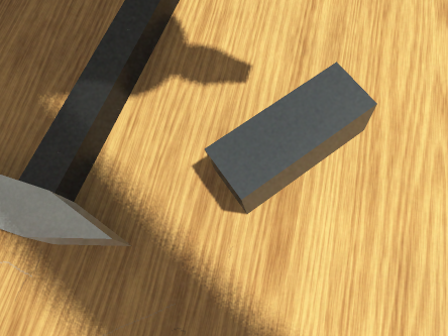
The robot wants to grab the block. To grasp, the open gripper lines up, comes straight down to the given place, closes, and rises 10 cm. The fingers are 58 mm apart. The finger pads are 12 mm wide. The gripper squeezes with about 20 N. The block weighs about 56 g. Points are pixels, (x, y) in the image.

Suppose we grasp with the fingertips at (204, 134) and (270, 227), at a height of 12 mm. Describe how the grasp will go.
It's held firmly, and lifts cleanly.
